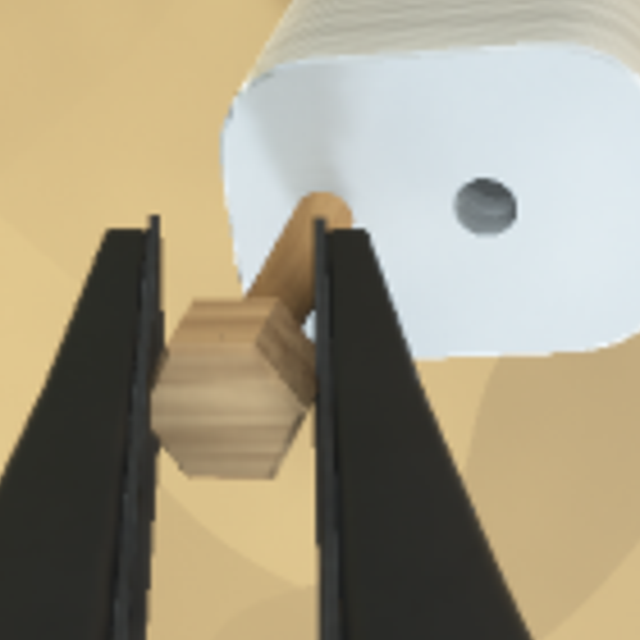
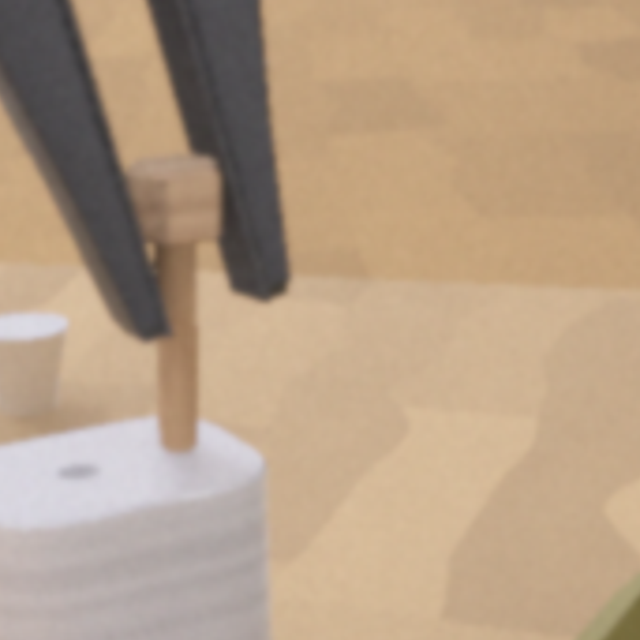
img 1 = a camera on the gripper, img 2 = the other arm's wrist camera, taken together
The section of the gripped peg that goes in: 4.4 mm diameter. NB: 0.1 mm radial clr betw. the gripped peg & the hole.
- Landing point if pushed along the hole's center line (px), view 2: (179, 451)
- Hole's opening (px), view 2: (78, 471)
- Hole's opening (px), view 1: (485, 207)
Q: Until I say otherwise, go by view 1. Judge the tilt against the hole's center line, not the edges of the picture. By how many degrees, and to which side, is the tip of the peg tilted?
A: 2° to the right
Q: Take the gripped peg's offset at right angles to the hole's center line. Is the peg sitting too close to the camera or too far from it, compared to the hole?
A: Too far
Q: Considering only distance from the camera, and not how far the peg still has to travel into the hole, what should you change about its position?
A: Move it closer to the camera
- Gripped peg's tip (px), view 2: (178, 448)
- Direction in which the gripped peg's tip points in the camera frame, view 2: [0.04, 0.94, 0.35]
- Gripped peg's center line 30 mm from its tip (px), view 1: (223, 405)
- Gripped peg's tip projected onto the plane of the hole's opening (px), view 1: (326, 213)
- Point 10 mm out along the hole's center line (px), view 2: (72, 382)
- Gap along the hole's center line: 0 mm
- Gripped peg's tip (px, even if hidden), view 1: (325, 215)
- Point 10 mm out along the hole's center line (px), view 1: (468, 268)
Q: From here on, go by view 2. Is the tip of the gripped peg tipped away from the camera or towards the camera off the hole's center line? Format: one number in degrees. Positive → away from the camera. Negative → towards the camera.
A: 1
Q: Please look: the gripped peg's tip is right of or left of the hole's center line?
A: Right
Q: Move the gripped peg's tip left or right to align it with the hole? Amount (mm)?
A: Left, 11 mm
